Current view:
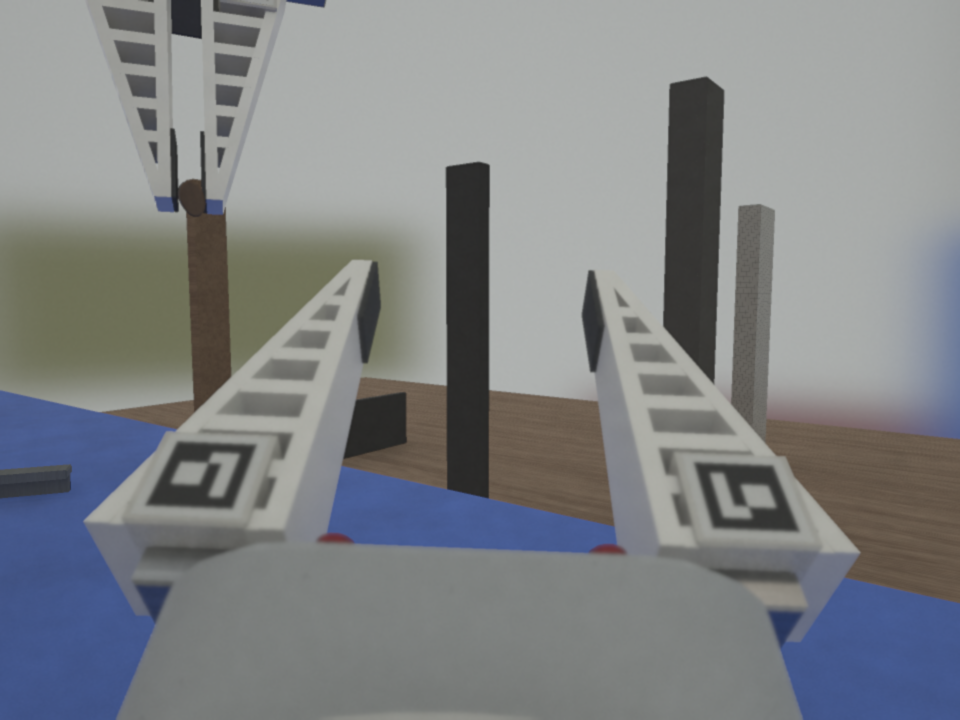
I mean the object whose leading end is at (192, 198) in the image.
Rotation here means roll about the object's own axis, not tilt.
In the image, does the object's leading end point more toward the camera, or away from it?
Toward
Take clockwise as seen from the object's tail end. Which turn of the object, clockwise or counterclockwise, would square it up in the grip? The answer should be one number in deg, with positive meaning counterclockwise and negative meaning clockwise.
11.1
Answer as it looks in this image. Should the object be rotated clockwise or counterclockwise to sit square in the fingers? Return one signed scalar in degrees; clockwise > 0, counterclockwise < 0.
11.1
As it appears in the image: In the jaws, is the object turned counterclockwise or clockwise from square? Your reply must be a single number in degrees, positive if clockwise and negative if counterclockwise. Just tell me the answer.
-11.1
